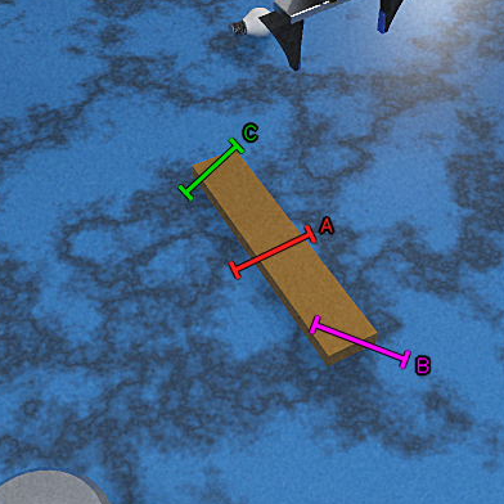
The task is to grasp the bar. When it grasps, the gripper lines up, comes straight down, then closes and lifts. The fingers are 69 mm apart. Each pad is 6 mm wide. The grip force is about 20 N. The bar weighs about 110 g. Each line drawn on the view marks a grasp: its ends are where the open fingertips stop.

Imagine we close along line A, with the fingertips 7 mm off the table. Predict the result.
It's held firmly, and lifts cleanly.
